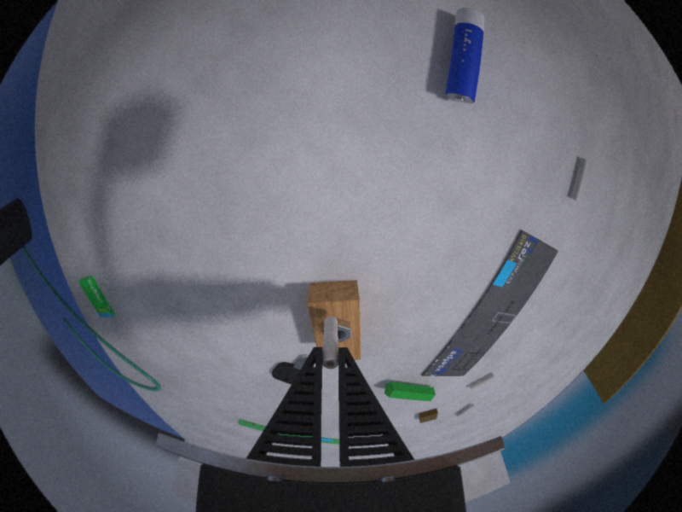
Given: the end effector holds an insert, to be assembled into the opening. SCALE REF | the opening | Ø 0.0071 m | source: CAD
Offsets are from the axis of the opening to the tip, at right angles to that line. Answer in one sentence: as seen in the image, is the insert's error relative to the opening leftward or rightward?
Its error is leftward.

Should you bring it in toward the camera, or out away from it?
Out away from it

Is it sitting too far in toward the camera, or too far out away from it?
Too far in toward the camera

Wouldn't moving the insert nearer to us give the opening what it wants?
No

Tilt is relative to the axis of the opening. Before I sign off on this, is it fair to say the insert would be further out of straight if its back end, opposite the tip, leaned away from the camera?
No

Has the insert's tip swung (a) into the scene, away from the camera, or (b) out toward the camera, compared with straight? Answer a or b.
a
